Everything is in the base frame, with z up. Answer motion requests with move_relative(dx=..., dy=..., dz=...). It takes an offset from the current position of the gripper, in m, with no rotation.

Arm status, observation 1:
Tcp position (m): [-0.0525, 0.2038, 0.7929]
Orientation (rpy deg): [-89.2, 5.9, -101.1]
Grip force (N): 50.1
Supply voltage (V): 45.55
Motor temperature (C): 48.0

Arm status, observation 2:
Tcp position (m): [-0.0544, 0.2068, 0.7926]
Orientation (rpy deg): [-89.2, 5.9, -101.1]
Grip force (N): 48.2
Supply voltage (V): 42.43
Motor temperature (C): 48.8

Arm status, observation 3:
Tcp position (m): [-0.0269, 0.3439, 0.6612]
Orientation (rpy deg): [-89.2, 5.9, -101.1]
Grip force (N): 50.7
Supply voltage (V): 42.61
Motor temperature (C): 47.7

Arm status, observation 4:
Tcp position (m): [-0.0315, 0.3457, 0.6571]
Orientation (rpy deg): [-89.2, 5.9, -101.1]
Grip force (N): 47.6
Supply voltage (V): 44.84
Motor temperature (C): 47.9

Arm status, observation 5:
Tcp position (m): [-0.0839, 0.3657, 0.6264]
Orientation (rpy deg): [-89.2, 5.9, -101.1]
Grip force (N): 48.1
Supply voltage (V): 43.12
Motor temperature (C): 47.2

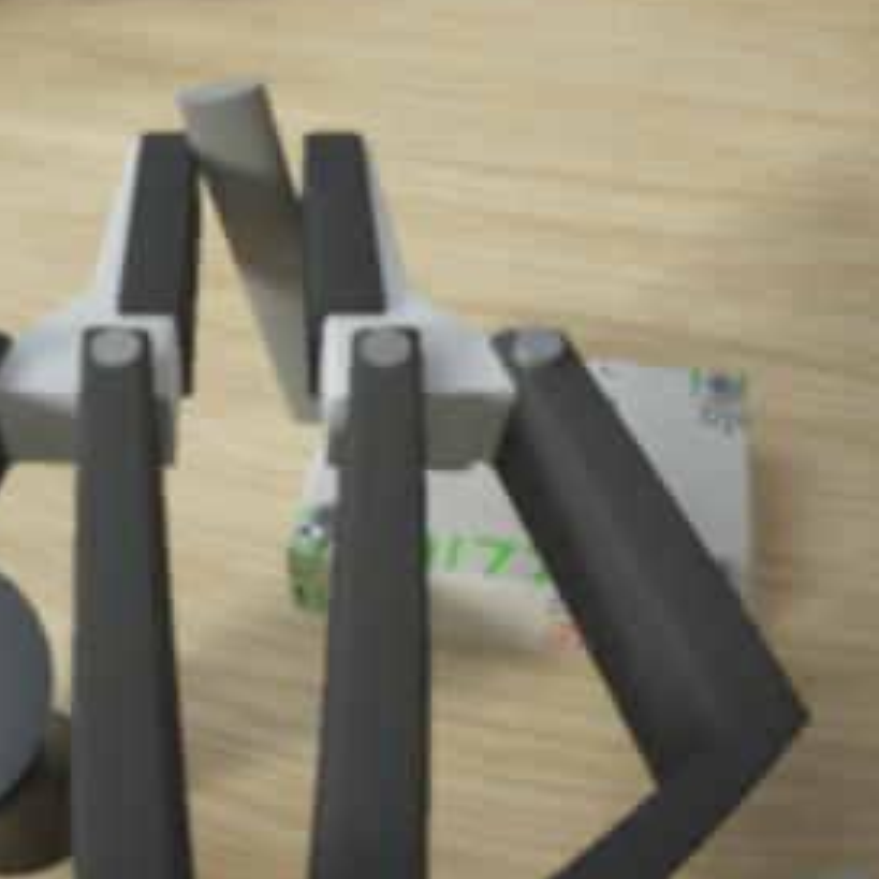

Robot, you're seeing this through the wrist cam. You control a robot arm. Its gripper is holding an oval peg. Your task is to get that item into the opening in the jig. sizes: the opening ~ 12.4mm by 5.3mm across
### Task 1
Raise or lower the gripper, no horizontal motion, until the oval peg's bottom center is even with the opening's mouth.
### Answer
move_relative(dx=0.0000, dy=0.0000, dz=-0.0062)
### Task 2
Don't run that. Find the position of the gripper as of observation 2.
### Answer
[-0.0544, 0.2068, 0.7926]
